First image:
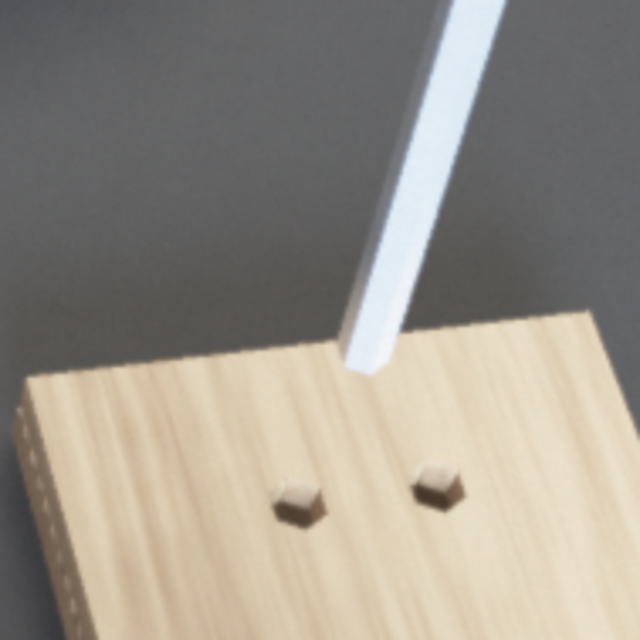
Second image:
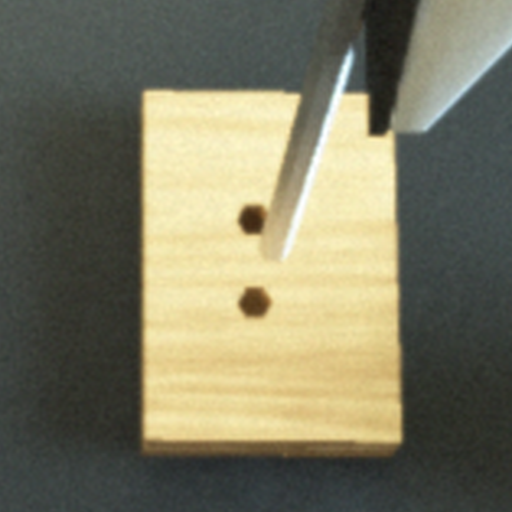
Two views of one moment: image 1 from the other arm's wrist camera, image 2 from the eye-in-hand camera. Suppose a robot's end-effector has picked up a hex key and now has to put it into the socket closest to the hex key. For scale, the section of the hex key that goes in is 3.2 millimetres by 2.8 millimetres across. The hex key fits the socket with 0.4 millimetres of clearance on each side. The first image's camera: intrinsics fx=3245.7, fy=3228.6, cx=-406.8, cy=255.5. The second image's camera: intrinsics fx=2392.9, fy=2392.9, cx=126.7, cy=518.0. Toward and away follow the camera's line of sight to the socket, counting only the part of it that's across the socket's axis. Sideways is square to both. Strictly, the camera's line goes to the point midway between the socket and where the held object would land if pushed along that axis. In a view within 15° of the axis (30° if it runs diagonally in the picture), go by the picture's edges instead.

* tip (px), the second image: [273, 249]
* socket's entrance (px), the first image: [297, 503]
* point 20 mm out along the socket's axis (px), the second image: [273, 242]
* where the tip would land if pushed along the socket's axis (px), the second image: [255, 304]
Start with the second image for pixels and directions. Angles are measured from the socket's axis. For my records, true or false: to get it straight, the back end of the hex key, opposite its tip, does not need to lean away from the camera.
False
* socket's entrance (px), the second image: [254, 302]
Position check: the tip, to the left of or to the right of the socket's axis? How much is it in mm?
0.2 mm right
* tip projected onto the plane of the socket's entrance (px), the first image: [293, 505]
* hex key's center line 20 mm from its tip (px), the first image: [422, 159]
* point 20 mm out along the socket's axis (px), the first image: [371, 341]
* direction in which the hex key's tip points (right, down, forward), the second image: [-0.02, 0.15, 0.99]
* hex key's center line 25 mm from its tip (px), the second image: [294, 178]
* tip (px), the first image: [362, 354]
